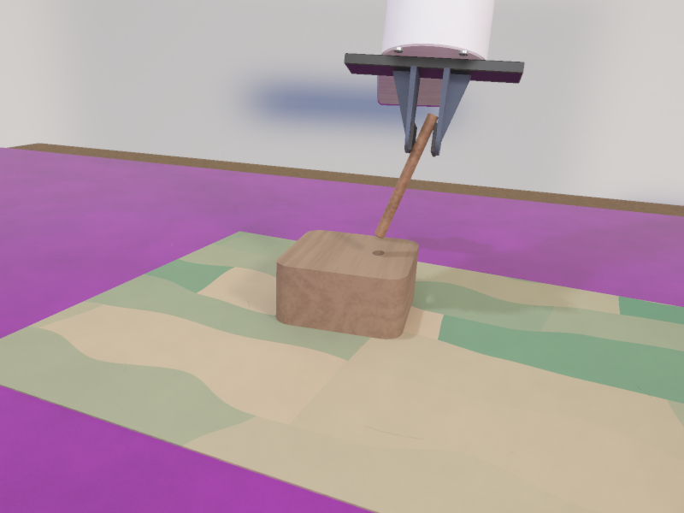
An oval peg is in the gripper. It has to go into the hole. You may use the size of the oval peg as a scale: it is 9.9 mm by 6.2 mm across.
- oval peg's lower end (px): (379, 235)
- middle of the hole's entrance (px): (378, 252)
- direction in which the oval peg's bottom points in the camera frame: [-0.38, 0.88, 0.28]
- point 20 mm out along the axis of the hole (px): (380, 220)
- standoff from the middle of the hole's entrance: 11.8 mm
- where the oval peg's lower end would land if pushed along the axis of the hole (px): (377, 254)
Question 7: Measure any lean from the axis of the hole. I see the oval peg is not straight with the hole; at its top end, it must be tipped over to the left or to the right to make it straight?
It must be tipped to the left.
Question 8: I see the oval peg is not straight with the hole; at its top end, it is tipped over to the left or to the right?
It is tipped to the right.
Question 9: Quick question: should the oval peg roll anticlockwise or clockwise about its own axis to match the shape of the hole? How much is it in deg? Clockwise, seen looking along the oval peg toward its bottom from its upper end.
Hard to tell from this view: probably between 9.0° clockwise and 19.0° anticlockwise. I'd look again from closer, or from another side.
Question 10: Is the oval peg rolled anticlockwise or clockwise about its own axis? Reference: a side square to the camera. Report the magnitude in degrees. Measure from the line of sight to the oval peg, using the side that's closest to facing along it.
Hard to tell from this view: probably between 9.0° clockwise and 19.0° anticlockwise. I'd look again from closer, or from another side.
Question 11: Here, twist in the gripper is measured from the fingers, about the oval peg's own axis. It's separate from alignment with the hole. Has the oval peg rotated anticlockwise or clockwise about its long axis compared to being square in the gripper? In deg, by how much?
Unclear from this view: probably between 8.0° clockwise and 20.0° anticlockwise. I'd look again from closer, or from another side.
